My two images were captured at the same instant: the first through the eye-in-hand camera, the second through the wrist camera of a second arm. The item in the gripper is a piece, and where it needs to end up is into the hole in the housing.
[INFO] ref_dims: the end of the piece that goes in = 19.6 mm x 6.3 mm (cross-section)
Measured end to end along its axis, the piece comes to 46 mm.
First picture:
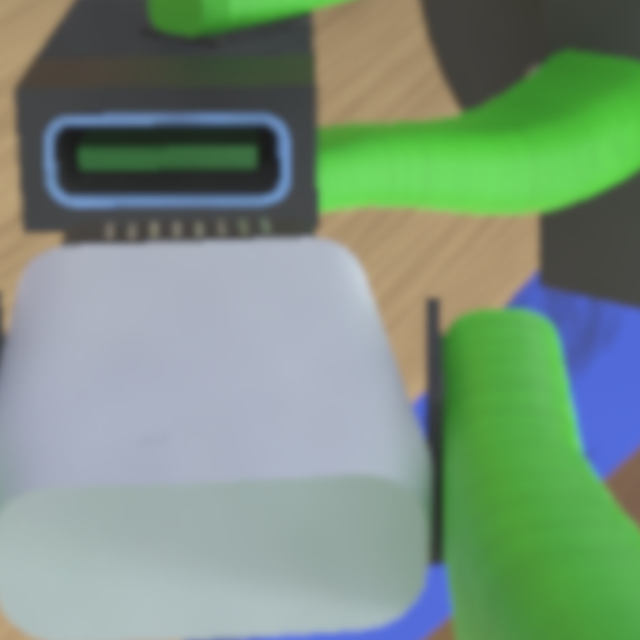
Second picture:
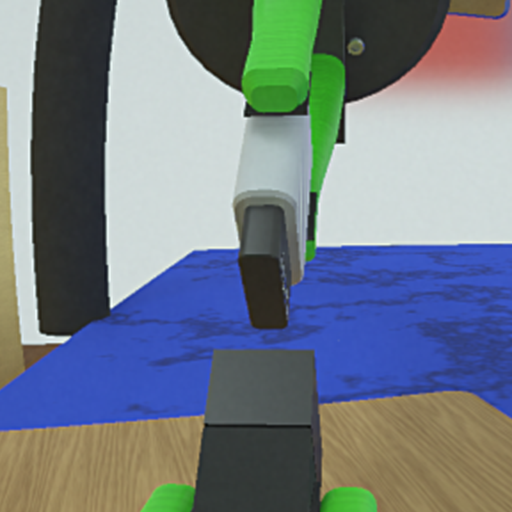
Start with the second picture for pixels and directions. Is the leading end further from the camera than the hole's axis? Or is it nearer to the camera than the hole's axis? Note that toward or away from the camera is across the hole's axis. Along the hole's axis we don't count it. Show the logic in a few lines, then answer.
The second picture: leading end at (263, 295), hole at (272, 404)
The first picture: leading end at (189, 259), hole at (166, 160)
Let g be the gap along the axis, d the offset away from the second picture's camera, and s the offset to the right in the second picture
s ≈ -2.9 mm
In the second picture it looks 16.9 mm out along the axis: 0.84 g - 0.54 d - 0.01 s = 16.9
In the first picture it looks 3.5 mm across the axis (right is positive): -0.91 d - 0.42 s = 3.5
Solving: g = 18.5 mm, d = -2.5 mm
Answer: nearer
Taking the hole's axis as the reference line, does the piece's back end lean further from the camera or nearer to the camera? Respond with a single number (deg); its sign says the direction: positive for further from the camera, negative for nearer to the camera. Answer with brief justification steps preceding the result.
Leading end at (263, 295)
30 mm back along its center line: (278, 163)
If it were straight, that would be at (278, 172)
The difference has a component of 10.0 px nearer to the camera
At about 4.19 px/mm, that's 10.0 / 4.19 = 2.4 mm
Its back end leans asin(2.4 / 30) = 5° that way, so its leading end points further from the camera
Answer: -5
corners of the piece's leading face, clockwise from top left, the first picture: (59, 224), (314, 215), (316, 292), (65, 301)
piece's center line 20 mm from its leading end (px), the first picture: (195, 360)
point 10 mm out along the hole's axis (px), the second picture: (277, 349)
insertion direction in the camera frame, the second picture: [0.00, 0.78, -0.63]
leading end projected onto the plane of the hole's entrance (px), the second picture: (253, 393)
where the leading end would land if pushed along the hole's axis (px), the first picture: (201, 187)
